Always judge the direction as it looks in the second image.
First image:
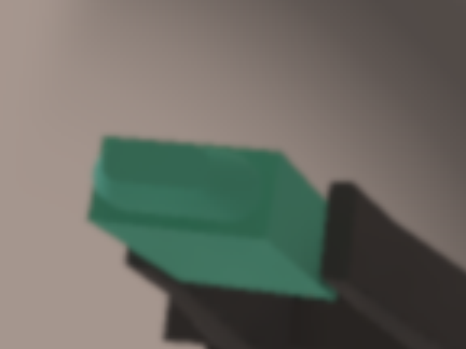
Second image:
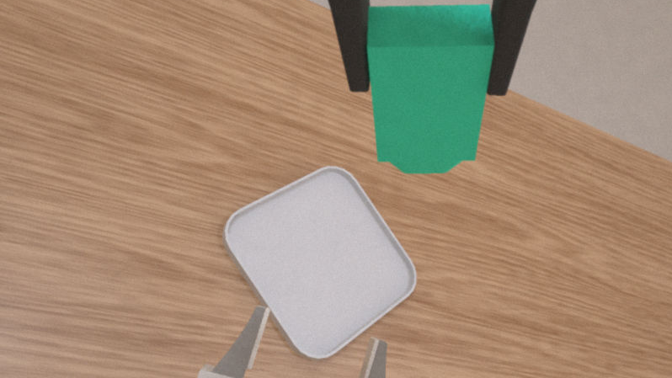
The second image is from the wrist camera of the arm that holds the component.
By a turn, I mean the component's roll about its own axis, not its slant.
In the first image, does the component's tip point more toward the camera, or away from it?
Toward

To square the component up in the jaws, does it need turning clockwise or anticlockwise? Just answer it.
Clockwise
